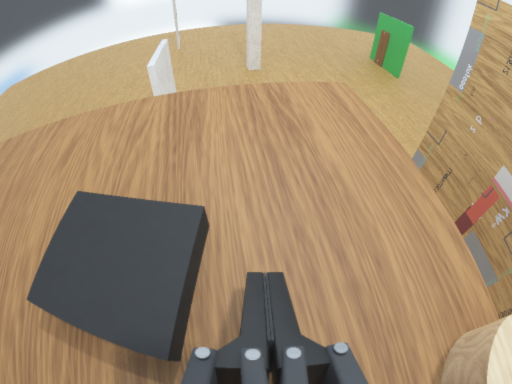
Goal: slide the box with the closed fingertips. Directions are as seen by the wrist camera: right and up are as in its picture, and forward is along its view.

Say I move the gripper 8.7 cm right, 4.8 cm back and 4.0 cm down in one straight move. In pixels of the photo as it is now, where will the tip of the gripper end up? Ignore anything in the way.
(446, 376)

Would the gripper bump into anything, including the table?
No

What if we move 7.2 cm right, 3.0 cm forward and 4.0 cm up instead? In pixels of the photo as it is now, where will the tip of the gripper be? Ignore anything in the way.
(373, 206)
